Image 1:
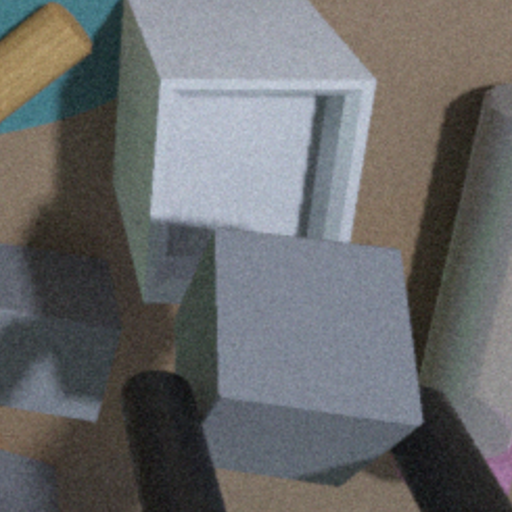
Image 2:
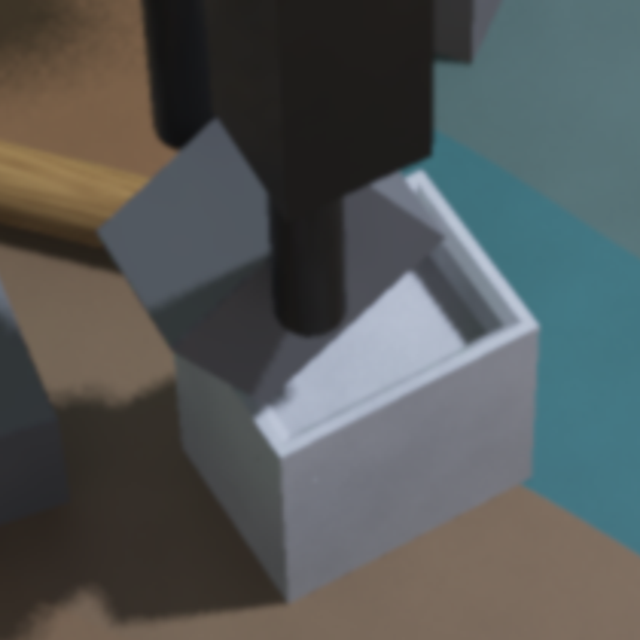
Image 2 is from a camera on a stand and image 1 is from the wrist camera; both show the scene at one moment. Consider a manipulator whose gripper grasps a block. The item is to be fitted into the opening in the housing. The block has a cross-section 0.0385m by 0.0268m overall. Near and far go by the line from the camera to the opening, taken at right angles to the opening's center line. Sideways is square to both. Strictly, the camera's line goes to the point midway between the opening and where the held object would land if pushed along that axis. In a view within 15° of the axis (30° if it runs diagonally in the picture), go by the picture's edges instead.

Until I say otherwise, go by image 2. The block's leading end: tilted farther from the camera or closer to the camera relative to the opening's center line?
farther
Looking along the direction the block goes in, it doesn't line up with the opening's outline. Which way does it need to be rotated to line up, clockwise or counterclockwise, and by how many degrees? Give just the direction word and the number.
counterclockwise 2.0
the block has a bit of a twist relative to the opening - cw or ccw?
cw
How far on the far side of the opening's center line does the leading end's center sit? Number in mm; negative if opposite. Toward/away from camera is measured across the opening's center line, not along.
-3
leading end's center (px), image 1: [275, 284]
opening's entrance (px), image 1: [253, 197]
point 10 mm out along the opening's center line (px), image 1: [267, 228]
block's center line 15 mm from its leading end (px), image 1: [280, 372]
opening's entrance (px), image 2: [352, 310]
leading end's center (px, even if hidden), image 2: [316, 263]
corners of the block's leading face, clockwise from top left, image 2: [193, 288], [366, 127], [444, 238], [266, 401]
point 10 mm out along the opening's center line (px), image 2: [352, 274]
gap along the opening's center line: 18 mm
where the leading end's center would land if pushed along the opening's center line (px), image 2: [319, 327]
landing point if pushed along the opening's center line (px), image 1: [249, 227]
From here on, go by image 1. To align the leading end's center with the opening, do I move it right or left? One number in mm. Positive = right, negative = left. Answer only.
+3
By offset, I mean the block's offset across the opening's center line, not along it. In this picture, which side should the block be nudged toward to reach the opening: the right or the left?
It should be nudged toward the right.
